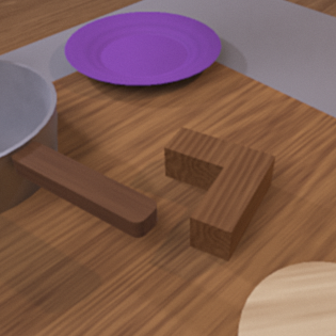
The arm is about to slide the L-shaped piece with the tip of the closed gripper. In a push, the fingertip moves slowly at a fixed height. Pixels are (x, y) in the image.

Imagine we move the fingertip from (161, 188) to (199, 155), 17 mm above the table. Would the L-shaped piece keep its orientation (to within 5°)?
No
